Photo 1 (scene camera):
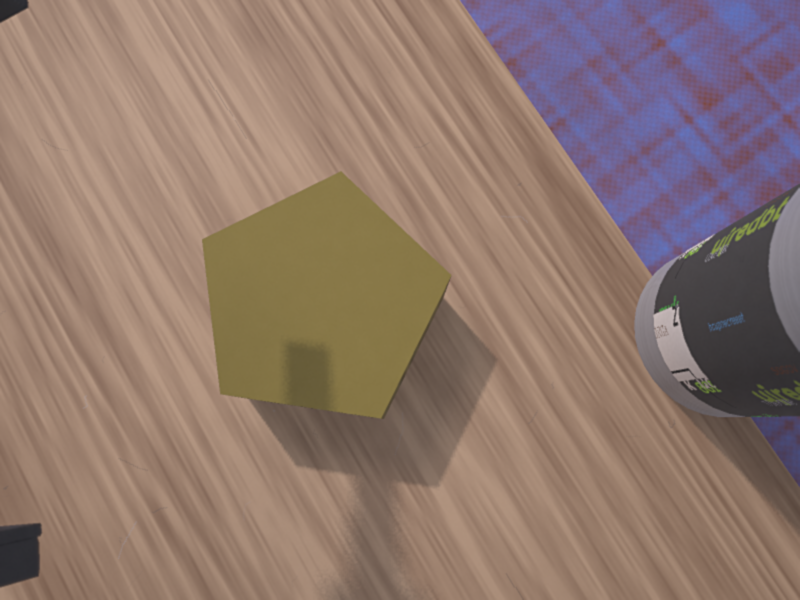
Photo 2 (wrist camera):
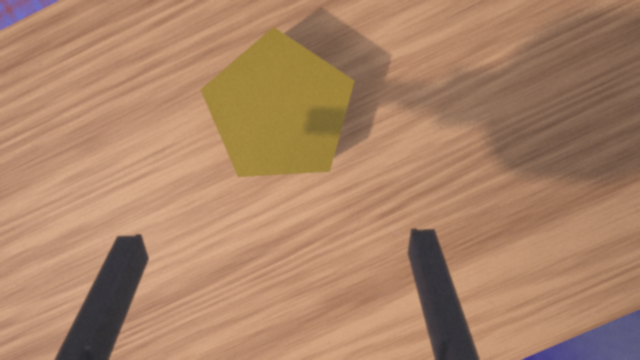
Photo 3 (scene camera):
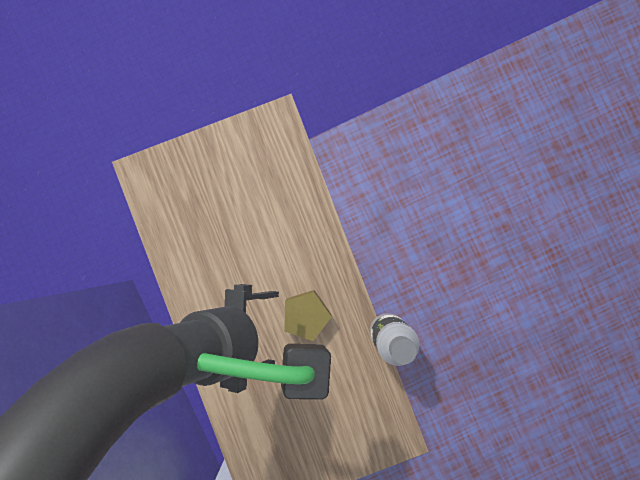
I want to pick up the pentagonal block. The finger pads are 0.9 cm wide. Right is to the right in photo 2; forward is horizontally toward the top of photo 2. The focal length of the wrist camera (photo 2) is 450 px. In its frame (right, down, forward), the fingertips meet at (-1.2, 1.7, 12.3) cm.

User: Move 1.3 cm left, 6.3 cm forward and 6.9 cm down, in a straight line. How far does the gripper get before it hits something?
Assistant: All the way

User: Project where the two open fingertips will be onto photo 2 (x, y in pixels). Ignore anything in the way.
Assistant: (165, 38) and (346, 36)
